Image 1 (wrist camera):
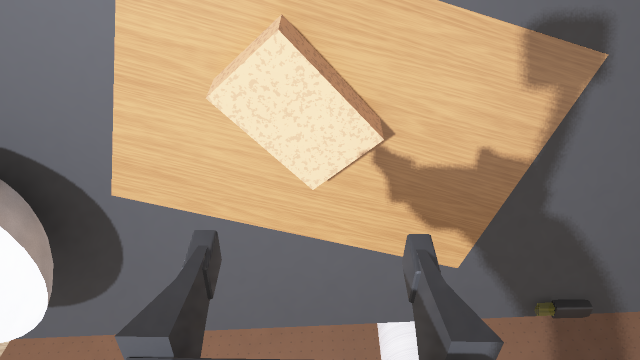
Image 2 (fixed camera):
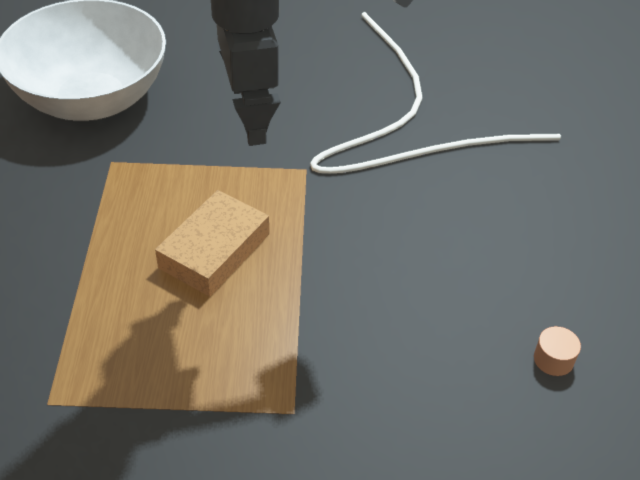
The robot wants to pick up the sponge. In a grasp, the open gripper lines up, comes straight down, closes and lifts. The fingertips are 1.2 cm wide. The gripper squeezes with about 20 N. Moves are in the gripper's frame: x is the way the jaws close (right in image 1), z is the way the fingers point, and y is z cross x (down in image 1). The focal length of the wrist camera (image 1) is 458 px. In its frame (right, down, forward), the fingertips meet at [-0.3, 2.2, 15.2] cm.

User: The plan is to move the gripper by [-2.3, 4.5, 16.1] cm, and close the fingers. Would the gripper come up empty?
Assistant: Yes.

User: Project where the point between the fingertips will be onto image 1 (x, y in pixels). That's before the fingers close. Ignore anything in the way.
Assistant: [280, 119]

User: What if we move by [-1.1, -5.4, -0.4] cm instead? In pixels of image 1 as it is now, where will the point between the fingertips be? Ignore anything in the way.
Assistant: [271, 110]

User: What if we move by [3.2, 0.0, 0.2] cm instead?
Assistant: [407, 244]

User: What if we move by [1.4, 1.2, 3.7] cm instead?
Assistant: [348, 202]

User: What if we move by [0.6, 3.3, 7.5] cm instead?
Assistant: [326, 186]
